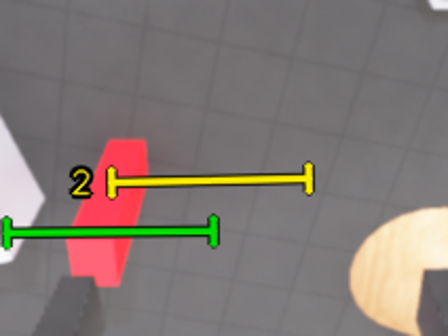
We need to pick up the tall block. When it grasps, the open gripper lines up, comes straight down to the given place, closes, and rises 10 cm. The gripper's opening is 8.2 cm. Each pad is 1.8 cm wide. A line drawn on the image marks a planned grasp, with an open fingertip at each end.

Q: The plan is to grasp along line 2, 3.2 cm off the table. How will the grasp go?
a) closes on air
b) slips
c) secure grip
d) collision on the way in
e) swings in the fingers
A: d
